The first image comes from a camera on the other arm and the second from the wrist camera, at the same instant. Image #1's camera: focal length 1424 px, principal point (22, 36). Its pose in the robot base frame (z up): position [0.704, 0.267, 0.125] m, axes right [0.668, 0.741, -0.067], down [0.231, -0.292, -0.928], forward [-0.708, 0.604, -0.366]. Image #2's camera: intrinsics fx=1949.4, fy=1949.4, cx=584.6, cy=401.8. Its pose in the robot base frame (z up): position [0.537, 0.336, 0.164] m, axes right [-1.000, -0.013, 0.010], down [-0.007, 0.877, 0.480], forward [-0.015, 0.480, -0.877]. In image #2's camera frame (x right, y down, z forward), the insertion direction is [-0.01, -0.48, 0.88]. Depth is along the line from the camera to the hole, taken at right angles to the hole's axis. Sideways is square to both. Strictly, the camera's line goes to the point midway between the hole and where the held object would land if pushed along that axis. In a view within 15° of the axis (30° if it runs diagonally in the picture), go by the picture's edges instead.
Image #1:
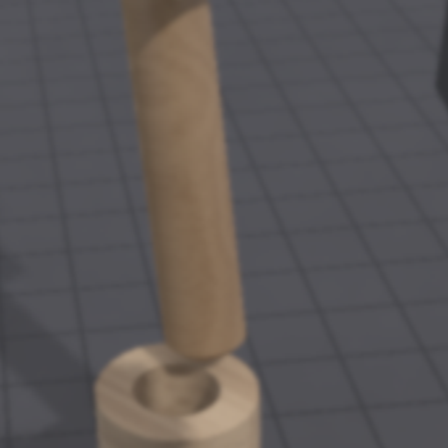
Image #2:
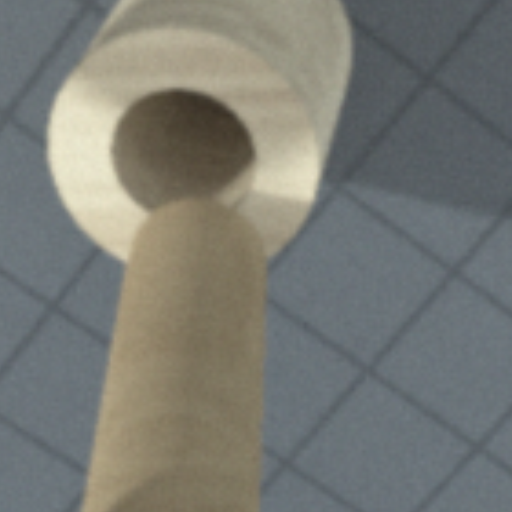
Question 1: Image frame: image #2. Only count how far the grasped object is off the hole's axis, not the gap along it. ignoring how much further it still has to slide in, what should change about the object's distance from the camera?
make it closer
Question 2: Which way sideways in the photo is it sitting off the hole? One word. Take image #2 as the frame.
right
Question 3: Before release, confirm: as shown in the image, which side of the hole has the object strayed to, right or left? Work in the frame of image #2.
Right
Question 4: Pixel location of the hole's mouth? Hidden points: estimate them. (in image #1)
(176, 389)
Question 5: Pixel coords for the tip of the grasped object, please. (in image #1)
(206, 345)
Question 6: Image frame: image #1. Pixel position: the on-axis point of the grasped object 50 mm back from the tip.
(170, 52)
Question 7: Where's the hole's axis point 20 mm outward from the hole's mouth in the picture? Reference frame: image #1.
(172, 279)
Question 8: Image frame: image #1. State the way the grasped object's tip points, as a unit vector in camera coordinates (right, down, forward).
[0.14, 0.95, 0.28]
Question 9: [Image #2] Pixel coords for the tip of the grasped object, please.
(198, 254)
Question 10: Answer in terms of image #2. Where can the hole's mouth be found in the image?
(184, 157)
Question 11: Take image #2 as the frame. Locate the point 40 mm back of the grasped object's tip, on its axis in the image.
(177, 465)
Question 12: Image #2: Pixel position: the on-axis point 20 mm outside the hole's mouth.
(144, 243)
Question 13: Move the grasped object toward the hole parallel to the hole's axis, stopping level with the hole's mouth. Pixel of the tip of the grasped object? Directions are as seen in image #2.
(204, 240)
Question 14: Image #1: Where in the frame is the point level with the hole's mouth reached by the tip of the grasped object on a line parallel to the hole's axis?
(206, 362)
